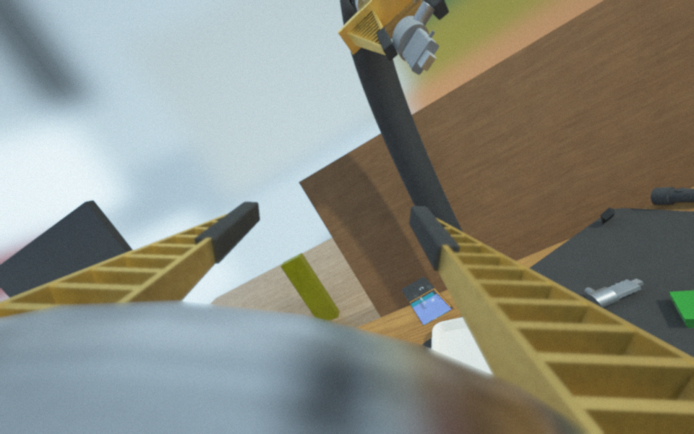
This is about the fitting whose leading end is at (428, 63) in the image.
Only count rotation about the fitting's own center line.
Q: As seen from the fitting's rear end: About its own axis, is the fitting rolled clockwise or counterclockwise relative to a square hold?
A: clockwise

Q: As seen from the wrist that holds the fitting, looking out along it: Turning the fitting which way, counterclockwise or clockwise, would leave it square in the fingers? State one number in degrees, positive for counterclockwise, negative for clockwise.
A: 22

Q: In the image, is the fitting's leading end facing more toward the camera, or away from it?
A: toward
